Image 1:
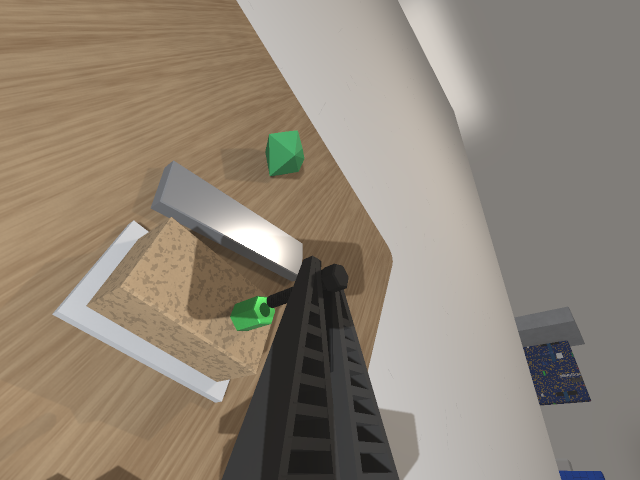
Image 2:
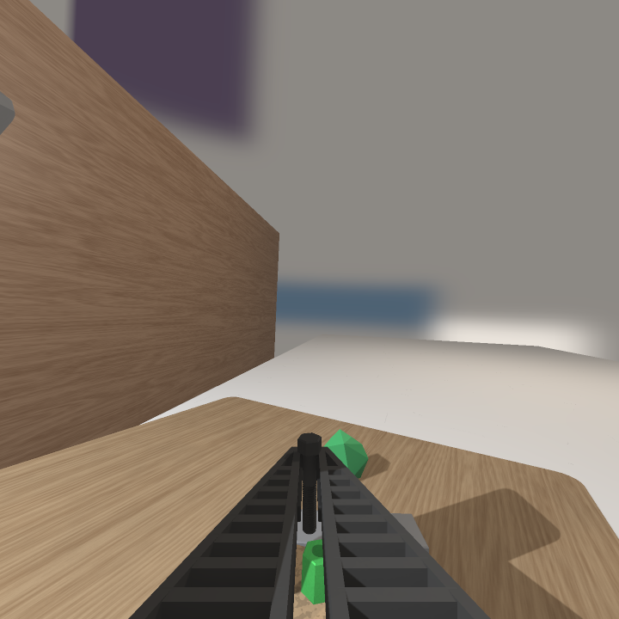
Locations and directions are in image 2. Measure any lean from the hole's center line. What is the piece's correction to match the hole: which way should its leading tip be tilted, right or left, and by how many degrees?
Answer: Left, 2 degrees

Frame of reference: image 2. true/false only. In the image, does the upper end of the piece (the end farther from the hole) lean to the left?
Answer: true

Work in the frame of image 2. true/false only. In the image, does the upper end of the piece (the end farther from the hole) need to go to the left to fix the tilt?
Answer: false

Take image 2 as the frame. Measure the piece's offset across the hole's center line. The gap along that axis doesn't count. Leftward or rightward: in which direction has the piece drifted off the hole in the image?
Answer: Leftward

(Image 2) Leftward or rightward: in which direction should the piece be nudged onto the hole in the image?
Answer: Rightward

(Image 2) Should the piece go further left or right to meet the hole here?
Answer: right
